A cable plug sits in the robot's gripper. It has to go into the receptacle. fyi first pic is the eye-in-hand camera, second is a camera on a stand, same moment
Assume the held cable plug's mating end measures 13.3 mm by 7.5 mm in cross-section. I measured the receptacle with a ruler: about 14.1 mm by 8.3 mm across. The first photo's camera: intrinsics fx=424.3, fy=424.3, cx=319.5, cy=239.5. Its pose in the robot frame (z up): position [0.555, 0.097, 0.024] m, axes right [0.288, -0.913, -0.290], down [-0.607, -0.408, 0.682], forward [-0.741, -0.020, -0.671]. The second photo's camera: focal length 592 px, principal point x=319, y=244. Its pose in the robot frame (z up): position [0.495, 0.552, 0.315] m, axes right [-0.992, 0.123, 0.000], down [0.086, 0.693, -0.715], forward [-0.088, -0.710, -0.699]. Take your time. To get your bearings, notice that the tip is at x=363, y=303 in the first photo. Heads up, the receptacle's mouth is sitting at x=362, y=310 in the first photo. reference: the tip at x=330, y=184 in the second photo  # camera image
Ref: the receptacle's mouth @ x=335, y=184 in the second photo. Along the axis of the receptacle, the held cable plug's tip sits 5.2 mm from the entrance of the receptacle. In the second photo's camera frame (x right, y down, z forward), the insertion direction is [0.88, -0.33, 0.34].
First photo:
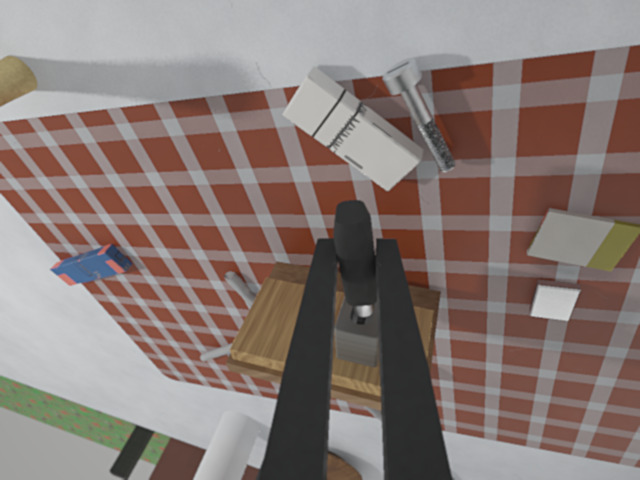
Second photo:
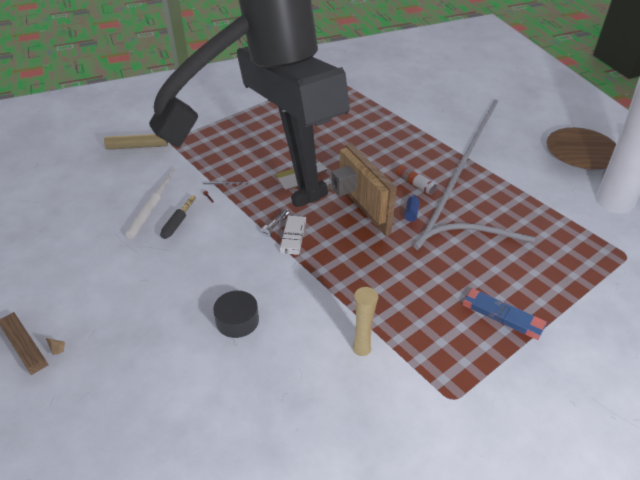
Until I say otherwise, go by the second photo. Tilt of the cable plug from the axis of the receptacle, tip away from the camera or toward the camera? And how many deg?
4.1° away
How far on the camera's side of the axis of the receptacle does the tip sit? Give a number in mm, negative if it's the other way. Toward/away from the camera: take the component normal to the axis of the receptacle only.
-0.1
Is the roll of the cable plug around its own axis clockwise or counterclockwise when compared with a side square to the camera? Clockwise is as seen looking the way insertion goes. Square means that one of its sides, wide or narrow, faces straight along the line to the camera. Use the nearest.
clockwise
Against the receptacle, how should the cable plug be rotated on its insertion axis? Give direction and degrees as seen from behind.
Clockwise 13.1°
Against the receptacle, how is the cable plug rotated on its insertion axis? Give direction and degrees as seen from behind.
Anticlockwise 13.1°
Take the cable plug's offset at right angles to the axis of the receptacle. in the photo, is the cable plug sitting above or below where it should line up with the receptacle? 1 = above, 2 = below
1
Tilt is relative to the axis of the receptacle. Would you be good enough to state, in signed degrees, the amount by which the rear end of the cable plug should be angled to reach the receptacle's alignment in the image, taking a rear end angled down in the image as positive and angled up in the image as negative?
-4.2°
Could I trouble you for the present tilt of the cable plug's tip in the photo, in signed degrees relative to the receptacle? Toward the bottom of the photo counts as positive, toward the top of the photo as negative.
-4.2°
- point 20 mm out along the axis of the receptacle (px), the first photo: x=362, y=277
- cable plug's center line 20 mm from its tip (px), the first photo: x=358, y=268
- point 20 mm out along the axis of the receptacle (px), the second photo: x=318, y=189
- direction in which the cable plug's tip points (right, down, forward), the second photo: [0.83, -0.40, 0.40]
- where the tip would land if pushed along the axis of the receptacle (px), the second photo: x=334, y=183
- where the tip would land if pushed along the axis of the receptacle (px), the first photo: x=363, y=311
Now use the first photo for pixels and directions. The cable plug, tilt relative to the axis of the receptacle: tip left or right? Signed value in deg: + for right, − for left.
+5.7
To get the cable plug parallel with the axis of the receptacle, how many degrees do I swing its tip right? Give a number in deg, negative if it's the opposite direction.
-5.7
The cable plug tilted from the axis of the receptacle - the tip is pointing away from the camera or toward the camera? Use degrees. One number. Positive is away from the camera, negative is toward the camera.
-1.6
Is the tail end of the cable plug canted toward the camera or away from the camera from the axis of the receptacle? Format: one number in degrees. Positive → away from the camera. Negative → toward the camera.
+1.6
